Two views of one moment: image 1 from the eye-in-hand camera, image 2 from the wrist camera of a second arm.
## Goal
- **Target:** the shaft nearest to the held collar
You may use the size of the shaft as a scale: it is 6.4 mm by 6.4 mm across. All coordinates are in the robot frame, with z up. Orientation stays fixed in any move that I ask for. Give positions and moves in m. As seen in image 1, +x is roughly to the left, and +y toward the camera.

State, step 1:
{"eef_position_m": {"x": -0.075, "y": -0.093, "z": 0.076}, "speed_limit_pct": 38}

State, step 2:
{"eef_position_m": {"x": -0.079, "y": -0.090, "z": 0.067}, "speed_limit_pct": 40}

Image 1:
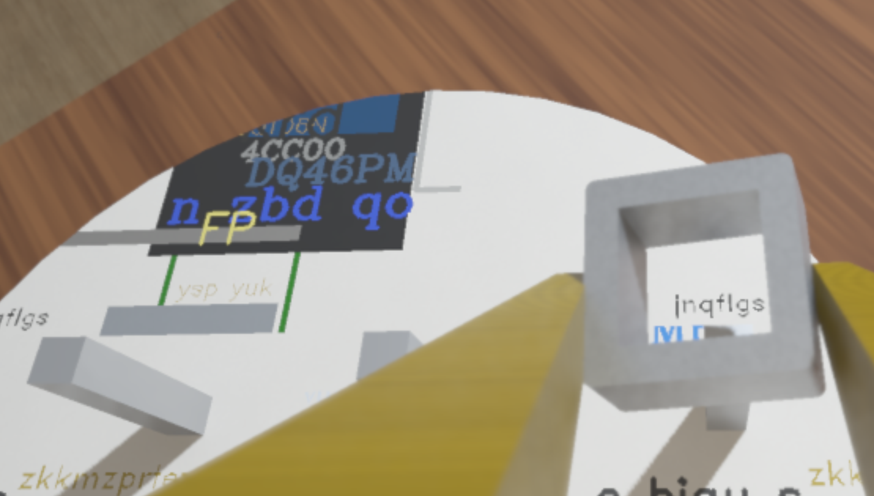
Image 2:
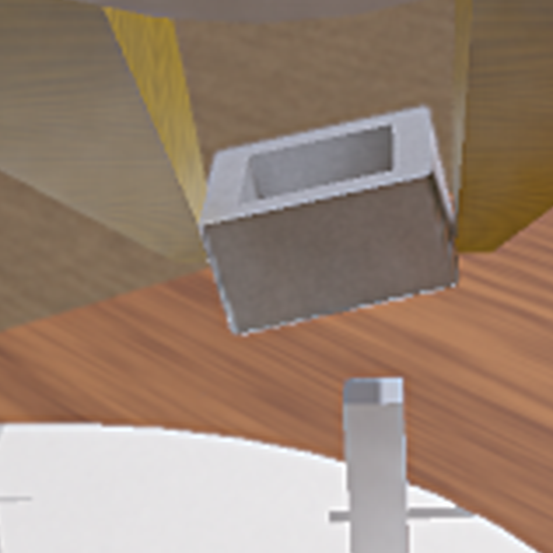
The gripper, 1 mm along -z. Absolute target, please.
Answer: {"x": -0.079, "y": -0.090, "z": 0.066}
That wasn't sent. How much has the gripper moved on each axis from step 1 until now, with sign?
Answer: {"x": -0.004, "y": 0.003, "z": -0.009}
